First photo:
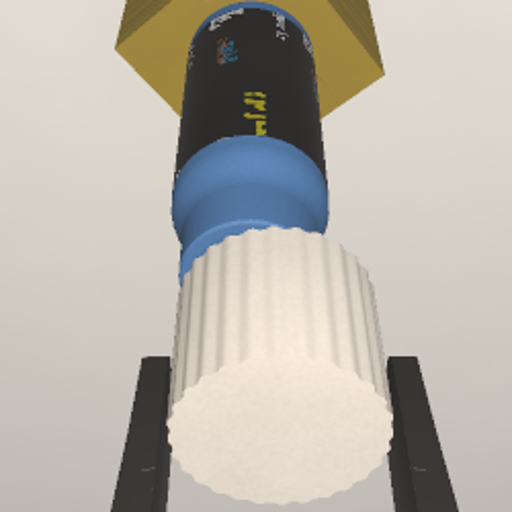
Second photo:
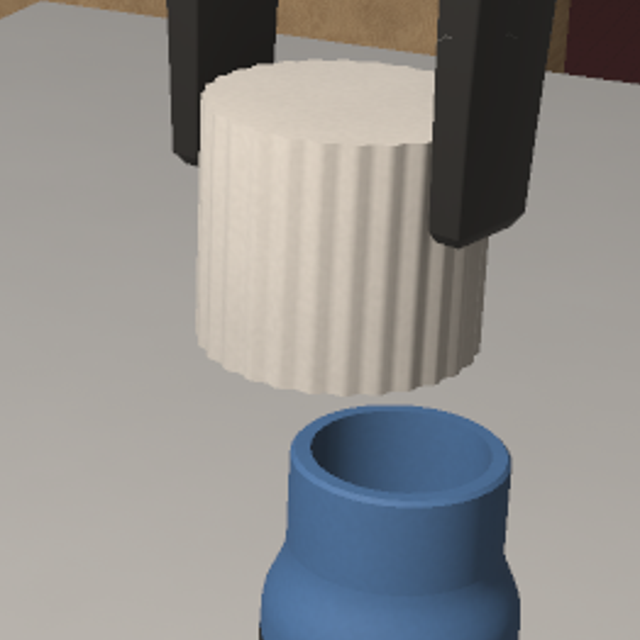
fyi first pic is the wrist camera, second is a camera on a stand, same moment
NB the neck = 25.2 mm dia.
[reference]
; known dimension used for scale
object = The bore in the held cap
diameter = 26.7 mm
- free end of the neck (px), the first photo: (249, 279)
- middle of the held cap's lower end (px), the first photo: (276, 305)
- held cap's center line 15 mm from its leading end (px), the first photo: (278, 373)
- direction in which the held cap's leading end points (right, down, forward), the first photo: [0.00, -0.68, 0.73]
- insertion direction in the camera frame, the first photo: [0.01, -0.68, 0.73]
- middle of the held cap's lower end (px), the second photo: (338, 335)
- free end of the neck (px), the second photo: (401, 450)
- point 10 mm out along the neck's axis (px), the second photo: (406, 370)
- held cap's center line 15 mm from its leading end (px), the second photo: (345, 206)
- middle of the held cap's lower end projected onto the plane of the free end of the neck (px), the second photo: (331, 460)
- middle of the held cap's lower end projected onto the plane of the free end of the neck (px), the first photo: (274, 246)

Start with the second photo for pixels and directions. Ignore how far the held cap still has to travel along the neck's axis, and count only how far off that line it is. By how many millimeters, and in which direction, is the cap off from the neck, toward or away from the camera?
3.4 mm toward the camera

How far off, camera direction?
3.4 mm too close to the camera.

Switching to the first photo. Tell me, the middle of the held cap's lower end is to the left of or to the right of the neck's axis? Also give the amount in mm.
4.3 mm right

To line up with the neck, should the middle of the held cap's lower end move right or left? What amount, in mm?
4.3 mm left
